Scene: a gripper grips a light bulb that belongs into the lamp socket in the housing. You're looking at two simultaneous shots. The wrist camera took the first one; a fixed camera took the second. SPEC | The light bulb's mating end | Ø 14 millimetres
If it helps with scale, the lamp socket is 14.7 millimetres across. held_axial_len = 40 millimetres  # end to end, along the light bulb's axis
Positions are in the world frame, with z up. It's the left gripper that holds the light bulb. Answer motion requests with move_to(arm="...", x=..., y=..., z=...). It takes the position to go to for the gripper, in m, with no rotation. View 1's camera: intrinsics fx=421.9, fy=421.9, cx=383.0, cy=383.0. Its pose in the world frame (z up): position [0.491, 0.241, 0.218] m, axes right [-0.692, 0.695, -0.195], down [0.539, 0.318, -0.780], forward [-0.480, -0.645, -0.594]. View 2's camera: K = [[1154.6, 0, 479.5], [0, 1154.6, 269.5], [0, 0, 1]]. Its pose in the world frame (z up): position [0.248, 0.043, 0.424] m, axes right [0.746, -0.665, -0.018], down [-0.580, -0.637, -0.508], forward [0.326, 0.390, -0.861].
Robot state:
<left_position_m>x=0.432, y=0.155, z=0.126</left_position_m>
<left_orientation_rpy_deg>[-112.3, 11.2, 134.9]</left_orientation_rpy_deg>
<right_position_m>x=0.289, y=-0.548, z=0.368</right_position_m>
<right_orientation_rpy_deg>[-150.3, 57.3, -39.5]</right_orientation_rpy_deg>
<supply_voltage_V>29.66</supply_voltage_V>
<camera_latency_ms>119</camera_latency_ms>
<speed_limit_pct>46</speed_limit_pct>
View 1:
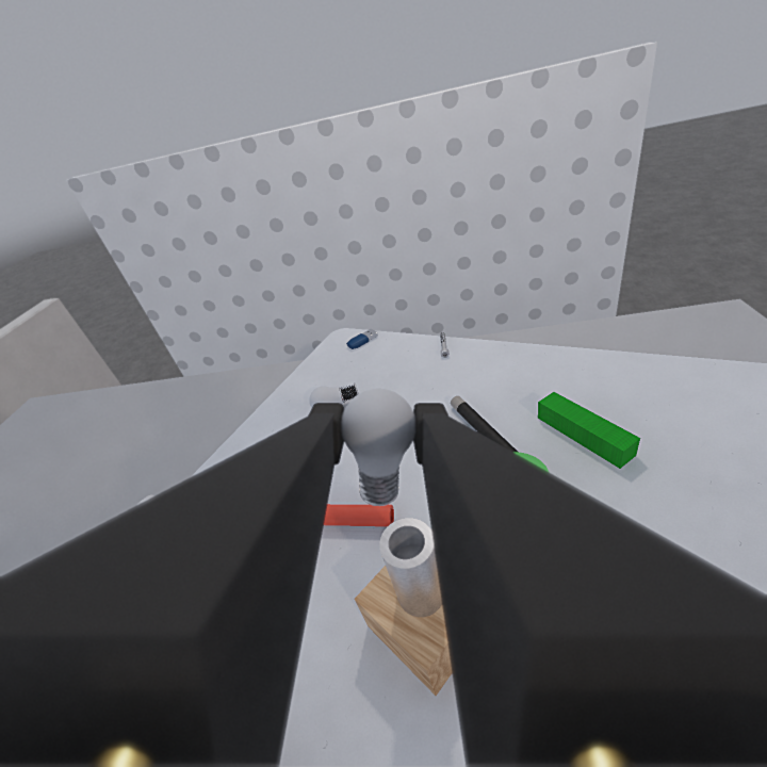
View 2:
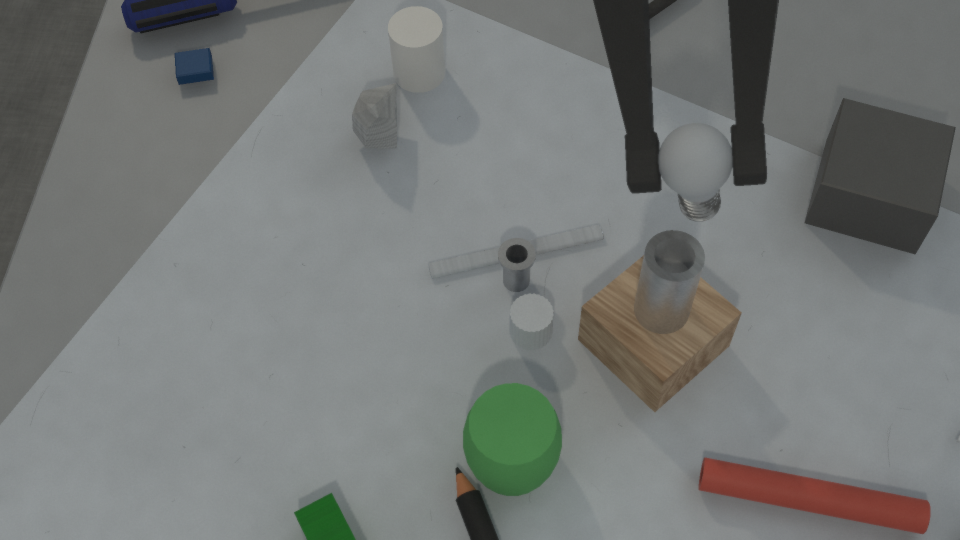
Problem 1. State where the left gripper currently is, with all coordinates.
x=0.432, y=0.155, z=0.126

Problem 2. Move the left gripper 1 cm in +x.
move_to(arm="left", x=0.442, y=0.155, z=0.126)

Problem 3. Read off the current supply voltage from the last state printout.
29.66 V
